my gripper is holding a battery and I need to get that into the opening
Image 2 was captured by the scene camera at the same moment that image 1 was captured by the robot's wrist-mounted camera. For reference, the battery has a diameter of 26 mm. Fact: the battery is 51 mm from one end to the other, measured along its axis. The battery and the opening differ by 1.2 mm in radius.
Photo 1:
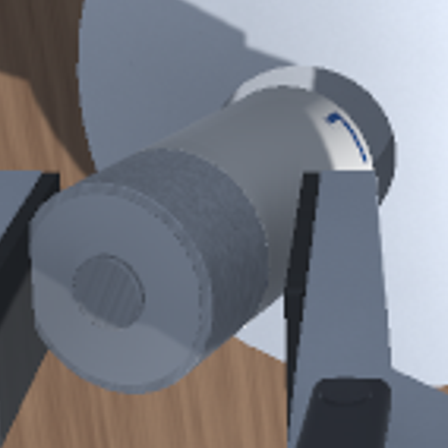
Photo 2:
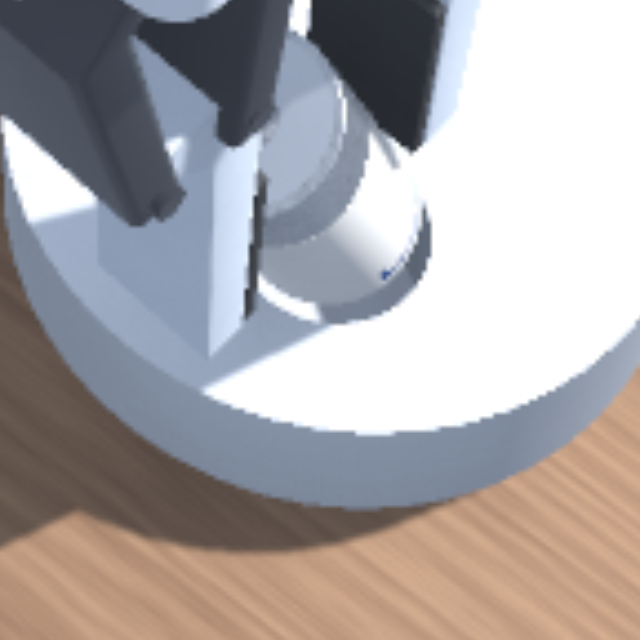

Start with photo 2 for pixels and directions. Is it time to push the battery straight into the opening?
Not yet. Swing the battery's back end 14° to the right and 16° away from the viewer, pivoting on its leading end. Then slide it straight in.
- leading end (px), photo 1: (292, 171)
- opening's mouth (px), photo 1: (302, 155)
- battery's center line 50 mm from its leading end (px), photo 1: (111, 290)
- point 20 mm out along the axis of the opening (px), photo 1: (294, 204)
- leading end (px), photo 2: (328, 211)
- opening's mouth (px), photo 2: (330, 230)
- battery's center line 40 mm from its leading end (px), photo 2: (261, 138)
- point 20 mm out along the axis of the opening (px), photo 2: (339, 161)
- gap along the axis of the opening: 6.9 mm
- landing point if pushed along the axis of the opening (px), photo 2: (325, 234)
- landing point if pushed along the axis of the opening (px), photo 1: (295, 155)
